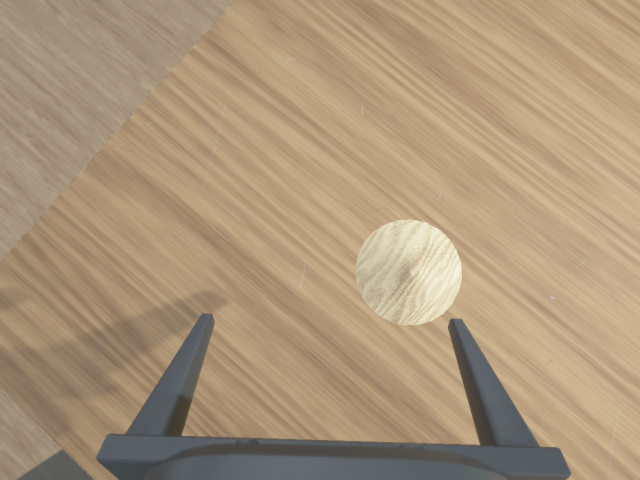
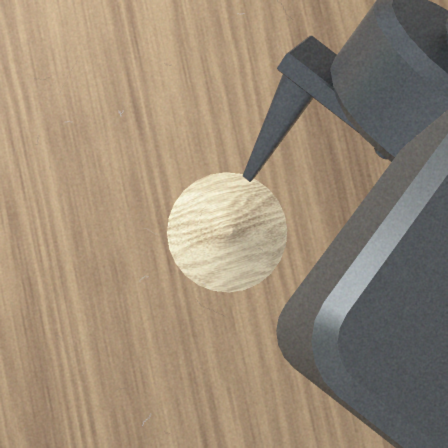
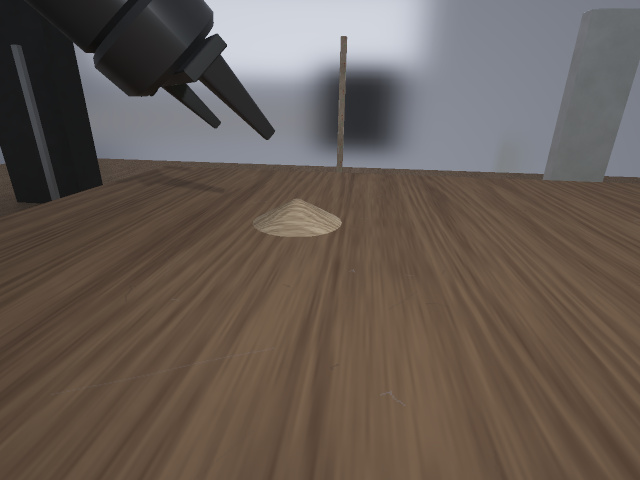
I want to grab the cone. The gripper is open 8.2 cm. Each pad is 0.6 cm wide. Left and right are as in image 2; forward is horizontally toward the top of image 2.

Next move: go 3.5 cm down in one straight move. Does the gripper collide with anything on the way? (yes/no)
no
